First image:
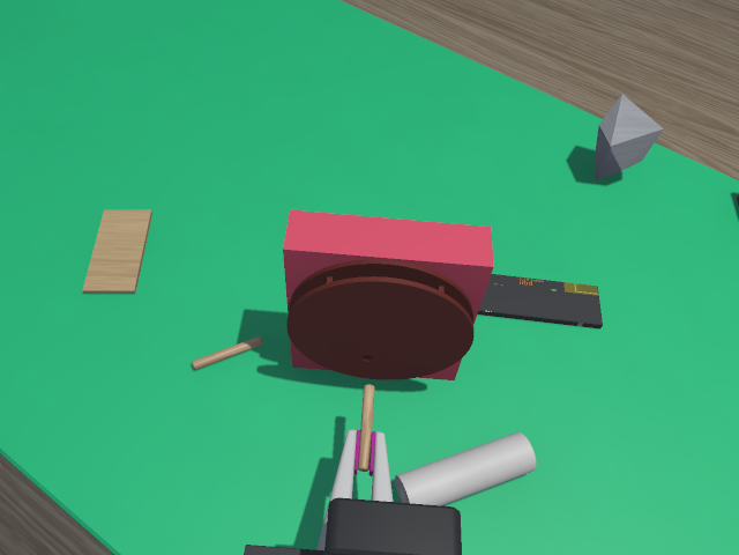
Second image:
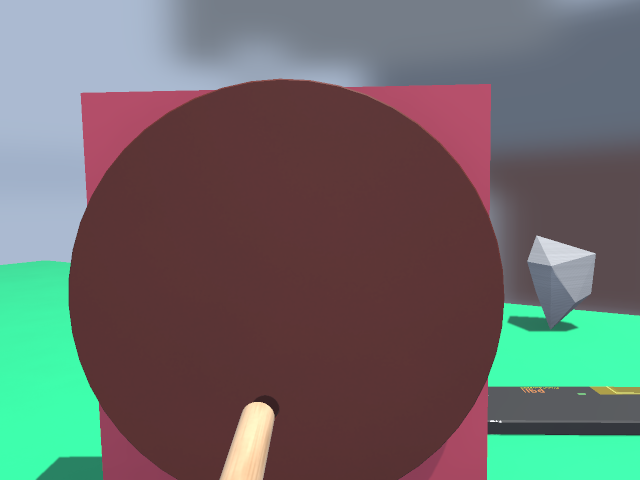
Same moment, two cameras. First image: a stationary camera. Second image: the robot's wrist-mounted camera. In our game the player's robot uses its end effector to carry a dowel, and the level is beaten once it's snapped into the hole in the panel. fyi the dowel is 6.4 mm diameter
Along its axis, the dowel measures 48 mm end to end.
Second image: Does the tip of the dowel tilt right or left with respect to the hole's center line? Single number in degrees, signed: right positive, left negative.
-1
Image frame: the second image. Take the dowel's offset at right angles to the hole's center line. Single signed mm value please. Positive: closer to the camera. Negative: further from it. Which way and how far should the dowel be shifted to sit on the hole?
-10.2
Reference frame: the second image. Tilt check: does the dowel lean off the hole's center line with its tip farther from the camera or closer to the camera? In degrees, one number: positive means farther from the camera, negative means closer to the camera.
-4
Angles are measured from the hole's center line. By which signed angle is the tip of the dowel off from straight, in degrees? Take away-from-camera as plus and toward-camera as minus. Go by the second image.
-4°
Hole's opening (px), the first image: (367, 358)
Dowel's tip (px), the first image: (369, 386)
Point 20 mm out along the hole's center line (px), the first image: (365, 388)
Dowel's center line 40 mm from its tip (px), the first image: (364, 455)
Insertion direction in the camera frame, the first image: [0.06, -0.80, 0.59]
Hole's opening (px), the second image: (265, 409)
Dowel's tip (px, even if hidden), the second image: (258, 415)
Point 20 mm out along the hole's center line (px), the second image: (251, 455)
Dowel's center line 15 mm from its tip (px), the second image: (244, 468)
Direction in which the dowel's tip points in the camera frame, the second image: [0.00, -0.15, 0.99]
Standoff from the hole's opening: 23.4 mm
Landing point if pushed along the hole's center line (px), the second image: (272, 369)
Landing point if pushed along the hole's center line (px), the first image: (371, 350)
